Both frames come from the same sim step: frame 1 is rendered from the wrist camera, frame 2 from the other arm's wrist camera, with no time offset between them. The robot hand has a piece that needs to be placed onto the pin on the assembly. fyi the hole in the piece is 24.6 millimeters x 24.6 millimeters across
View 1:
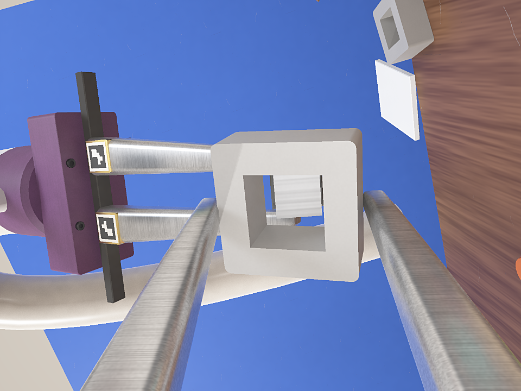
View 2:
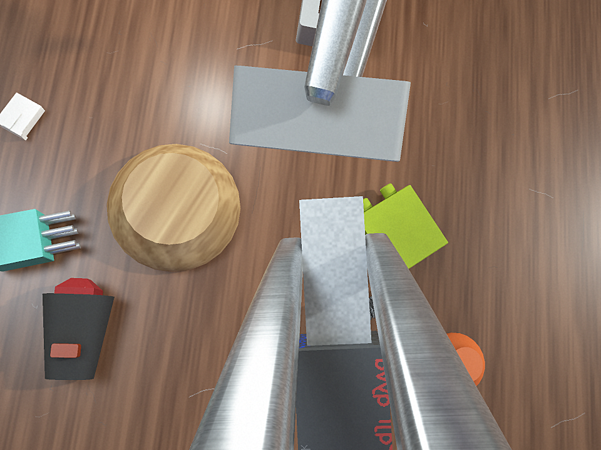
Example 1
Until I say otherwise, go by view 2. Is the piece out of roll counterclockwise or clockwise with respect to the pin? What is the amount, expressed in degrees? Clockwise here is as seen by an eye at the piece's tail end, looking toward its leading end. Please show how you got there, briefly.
Across its leading end, its midline runs from (244, 140) to (393, 156)
Matched to the pin, that would run from (244, 141) to (393, 156)
So it's rolled about 2° clockwise
=> Clockwise, 2 deg
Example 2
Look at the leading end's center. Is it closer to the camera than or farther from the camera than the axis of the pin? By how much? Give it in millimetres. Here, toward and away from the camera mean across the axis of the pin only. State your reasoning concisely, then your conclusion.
Leading end at (318, 148), pin at (331, 201)
Gap along the axis ≈ 15.8 mm
Pushed straight on, it lands at (321, 201)
Its miss has a component of 0.0 px farther from the camera
Scale that way ≈ 0.32 px/mm
Offset = 0.0 / 0.32 = 0.0 mm
=> 0.0 mm
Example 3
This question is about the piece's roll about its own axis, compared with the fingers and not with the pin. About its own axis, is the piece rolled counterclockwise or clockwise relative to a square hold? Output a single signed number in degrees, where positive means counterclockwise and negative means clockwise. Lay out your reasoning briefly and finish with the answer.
Across its leading end, its midline runs from (244, 140) to (393, 156)
Square in the fingers, that would run from (245, 140) to (393, 156)
So it's rolled about 1° counterclockwise
=> 1
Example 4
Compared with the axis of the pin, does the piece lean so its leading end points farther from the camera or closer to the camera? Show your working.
Leading end at (318, 148)
10 mm back along its center line: (322, 114)
If it were straight, that would be at (316, 115)
The difference has a component of 2.2 px closer to the camera
At about 0.89 px/mm, that's 2.2 / 0.89 = 2.5 mm
Its tail end leans asin(2.5 / 10) = 14° that way, so its leading end points farther from the camera
=> Farther
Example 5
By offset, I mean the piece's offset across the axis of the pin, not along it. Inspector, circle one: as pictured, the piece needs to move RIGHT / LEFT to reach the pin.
Right
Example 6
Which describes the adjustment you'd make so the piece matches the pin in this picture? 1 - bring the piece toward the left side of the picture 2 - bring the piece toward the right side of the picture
2
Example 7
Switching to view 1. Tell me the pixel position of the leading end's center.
(297, 193)
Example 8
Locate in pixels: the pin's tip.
(297, 194)
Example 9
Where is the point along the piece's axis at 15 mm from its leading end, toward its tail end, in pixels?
(287, 208)
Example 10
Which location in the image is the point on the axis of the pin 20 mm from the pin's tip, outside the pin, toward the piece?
(298, 203)
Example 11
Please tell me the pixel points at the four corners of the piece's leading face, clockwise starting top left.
(231, 131), (362, 127), (364, 254), (244, 248)
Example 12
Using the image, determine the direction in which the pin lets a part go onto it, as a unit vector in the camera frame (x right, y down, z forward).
[0.07, -0.15, 0.99]
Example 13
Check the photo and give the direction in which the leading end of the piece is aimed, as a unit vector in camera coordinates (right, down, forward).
[0.29, -0.32, 0.90]
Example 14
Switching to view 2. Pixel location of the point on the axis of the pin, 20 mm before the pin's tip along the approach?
(327, 133)
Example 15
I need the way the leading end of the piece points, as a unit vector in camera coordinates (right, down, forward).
[-0.10, 0.97, 0.20]
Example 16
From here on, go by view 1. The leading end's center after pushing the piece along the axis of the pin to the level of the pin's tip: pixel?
(297, 187)
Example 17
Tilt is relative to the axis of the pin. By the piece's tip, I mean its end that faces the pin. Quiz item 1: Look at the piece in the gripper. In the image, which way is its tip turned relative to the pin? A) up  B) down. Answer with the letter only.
A
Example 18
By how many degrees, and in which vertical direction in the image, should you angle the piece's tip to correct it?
11° down
